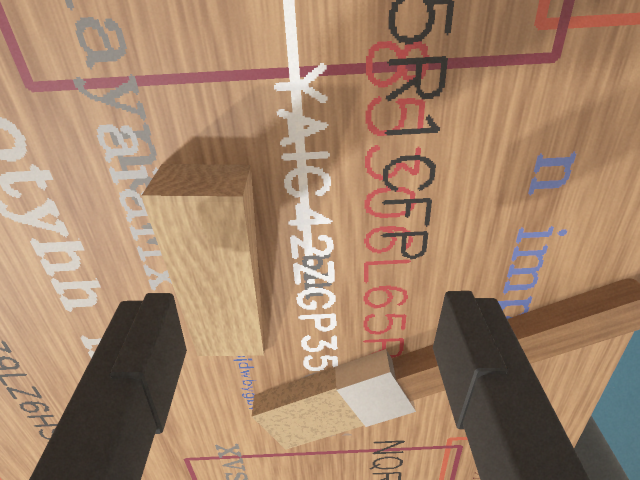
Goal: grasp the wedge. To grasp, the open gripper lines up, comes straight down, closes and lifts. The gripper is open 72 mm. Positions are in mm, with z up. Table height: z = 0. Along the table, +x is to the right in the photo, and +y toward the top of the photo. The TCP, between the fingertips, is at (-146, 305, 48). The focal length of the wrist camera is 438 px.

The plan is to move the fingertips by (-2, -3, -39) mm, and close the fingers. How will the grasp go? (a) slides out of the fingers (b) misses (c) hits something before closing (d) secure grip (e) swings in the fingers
c

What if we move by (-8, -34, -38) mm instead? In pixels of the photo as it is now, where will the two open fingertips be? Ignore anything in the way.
(200, 315) and (382, 313)

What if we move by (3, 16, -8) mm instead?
(190, 259) and (452, 258)
